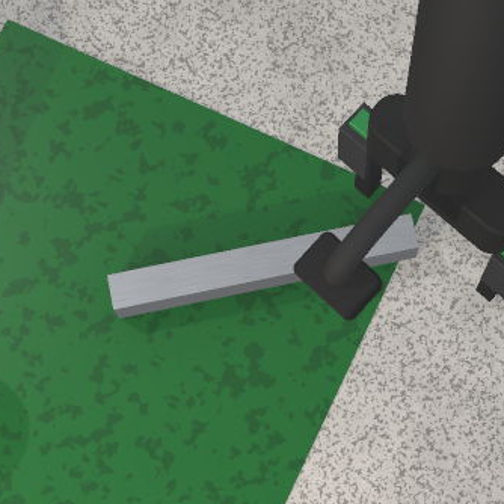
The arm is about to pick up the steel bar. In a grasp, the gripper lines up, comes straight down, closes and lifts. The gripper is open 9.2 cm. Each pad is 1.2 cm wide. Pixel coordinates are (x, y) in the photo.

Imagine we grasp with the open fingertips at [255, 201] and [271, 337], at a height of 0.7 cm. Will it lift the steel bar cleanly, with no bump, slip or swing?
Yes
